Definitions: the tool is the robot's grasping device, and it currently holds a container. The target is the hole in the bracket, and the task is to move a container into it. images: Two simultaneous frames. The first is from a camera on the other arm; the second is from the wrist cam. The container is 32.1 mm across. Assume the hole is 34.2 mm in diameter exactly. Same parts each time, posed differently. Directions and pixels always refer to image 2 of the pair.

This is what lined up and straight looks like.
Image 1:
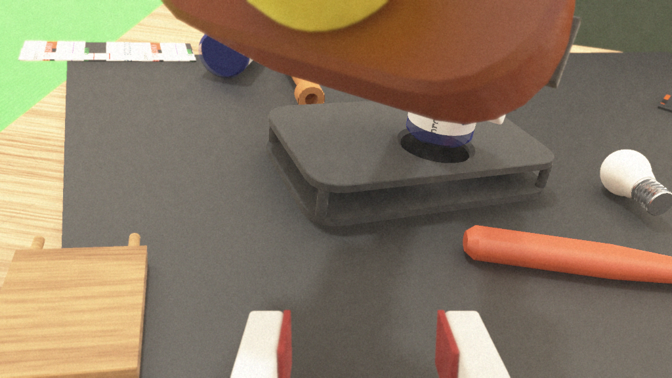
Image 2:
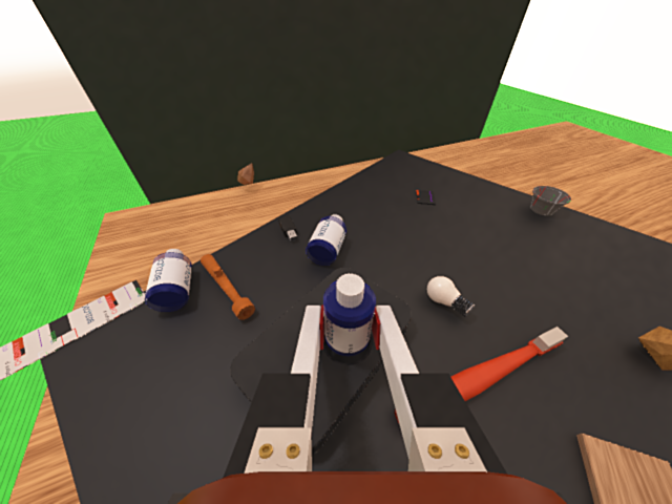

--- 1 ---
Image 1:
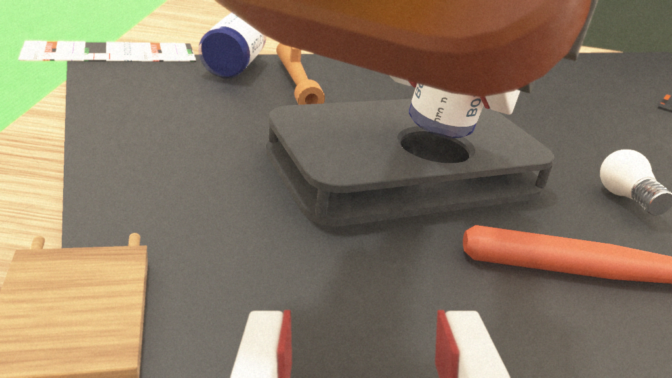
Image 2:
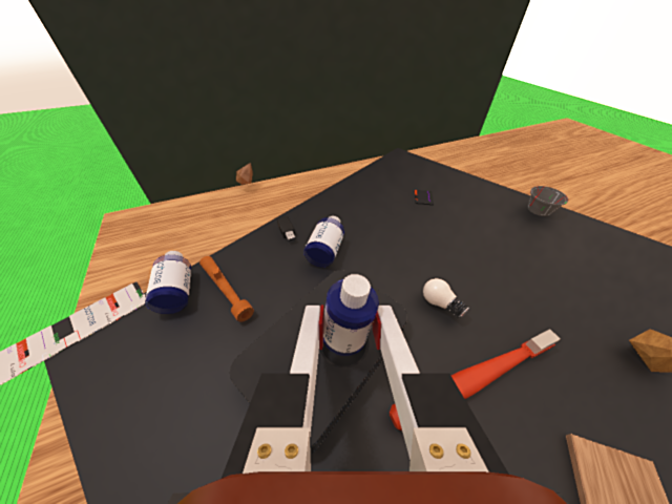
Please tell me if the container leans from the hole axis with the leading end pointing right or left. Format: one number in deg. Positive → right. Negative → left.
-5.7
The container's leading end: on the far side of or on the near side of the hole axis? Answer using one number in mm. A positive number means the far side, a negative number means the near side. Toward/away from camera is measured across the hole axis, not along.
-0.1
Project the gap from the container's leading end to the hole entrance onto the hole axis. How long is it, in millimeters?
11.1 mm

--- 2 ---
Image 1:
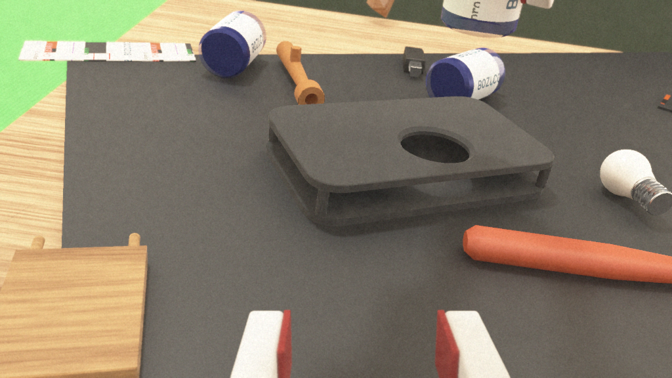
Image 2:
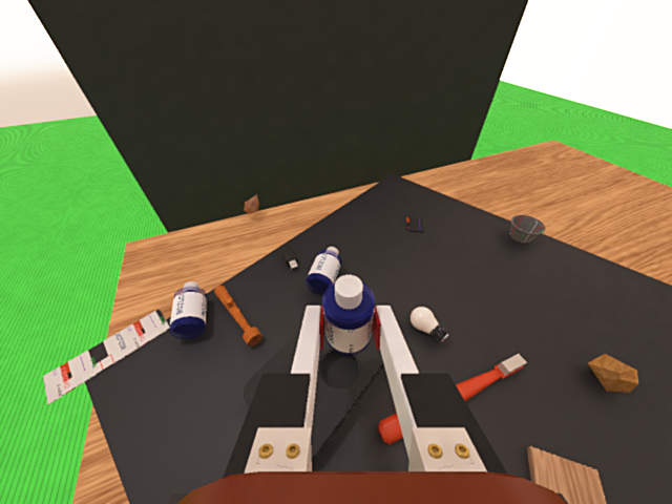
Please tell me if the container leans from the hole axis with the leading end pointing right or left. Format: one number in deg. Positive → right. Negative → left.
0.9
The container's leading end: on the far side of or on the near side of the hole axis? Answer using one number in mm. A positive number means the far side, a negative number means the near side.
-0.7
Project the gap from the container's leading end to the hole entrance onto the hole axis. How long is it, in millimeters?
59.1 mm
